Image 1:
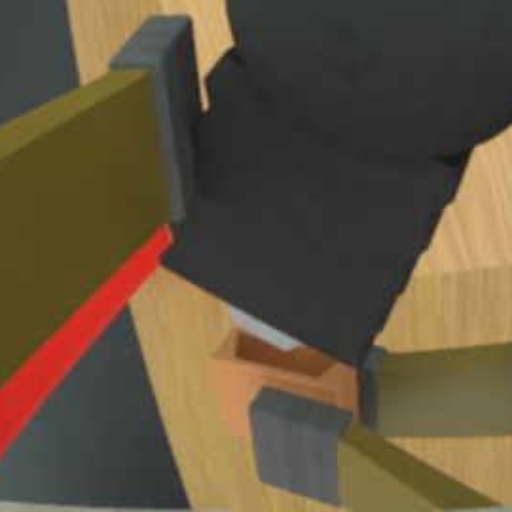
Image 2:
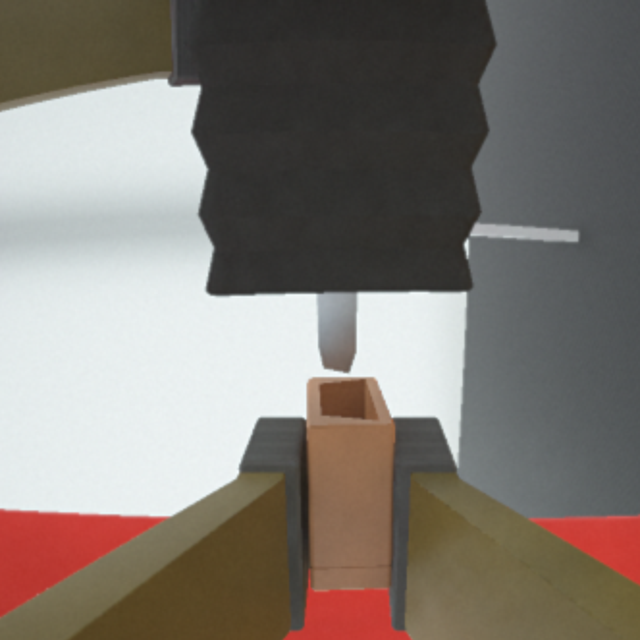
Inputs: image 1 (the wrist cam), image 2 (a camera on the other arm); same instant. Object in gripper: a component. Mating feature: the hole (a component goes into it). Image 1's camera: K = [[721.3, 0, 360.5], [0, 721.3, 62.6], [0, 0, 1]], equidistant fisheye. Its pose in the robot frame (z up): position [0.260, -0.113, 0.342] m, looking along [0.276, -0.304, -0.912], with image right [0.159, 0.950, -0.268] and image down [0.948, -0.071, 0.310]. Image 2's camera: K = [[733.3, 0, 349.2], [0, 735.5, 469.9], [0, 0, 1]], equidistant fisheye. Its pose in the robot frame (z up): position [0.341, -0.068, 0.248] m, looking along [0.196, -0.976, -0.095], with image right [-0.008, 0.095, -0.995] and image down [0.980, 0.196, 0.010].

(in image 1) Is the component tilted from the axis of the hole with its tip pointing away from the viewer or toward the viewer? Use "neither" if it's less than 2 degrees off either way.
Away

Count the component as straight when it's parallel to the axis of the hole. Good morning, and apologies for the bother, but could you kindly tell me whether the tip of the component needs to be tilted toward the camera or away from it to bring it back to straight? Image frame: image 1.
Toward

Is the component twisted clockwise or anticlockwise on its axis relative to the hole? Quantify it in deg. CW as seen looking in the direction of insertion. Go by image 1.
0 degrees

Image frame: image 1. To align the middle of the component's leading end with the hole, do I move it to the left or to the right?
Right

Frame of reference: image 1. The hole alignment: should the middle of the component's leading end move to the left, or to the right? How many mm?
3 mm right

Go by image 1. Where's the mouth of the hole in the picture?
[282, 355]

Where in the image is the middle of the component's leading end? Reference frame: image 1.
[263, 331]

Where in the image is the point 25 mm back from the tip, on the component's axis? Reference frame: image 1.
[298, 244]

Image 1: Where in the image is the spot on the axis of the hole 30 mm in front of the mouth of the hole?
[270, 235]

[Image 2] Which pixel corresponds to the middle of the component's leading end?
[334, 345]

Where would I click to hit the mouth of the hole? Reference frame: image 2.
[345, 397]

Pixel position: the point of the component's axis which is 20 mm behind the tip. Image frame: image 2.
[334, 220]

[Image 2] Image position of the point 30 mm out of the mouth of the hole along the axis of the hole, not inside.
[345, 189]

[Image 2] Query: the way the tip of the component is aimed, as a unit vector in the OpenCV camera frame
[-0.01, 0.75, 0.67]

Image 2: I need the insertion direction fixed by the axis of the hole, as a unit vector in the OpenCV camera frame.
[0.00, 0.94, 0.34]

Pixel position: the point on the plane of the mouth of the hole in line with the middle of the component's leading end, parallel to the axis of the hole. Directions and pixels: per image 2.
[334, 393]

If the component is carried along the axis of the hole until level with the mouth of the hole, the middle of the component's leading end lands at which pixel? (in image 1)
[266, 357]

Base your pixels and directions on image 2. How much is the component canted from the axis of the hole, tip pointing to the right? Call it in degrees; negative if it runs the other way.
0

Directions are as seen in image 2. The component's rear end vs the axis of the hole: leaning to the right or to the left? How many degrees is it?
0 degrees

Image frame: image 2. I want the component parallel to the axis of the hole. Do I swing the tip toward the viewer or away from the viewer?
Toward

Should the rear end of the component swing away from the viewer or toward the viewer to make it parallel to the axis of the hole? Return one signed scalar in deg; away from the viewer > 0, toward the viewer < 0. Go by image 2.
+22
